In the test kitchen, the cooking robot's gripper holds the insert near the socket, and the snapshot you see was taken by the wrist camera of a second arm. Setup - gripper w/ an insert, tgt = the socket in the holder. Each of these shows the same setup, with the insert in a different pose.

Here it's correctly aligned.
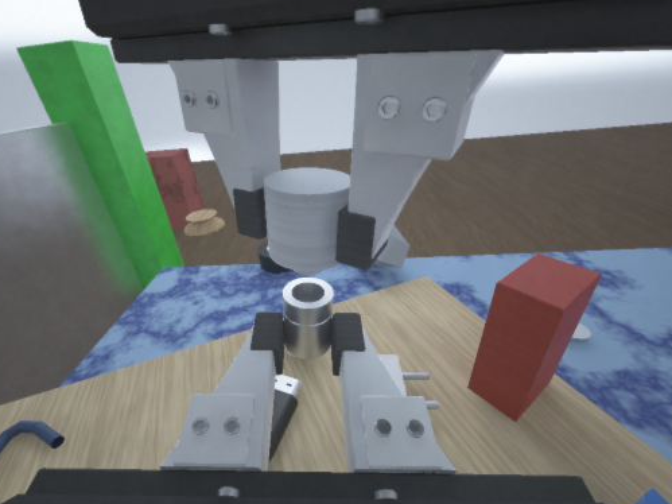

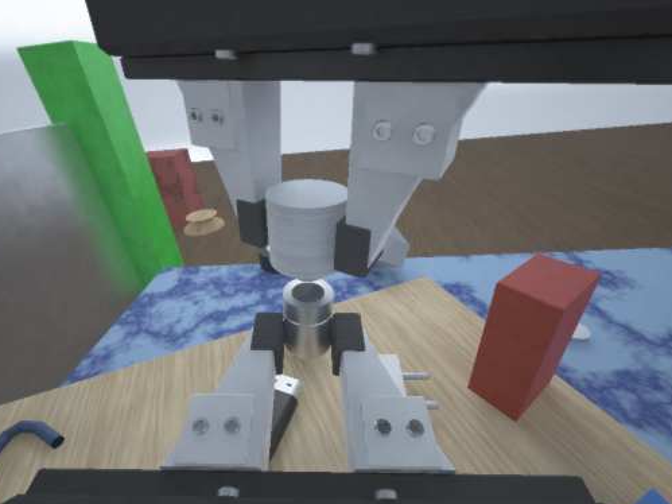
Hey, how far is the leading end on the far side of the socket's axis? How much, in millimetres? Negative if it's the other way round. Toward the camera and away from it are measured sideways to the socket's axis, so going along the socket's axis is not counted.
2.7

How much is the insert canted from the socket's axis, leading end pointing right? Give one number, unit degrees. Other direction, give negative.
0
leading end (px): [307, 272]
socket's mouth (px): [308, 291]
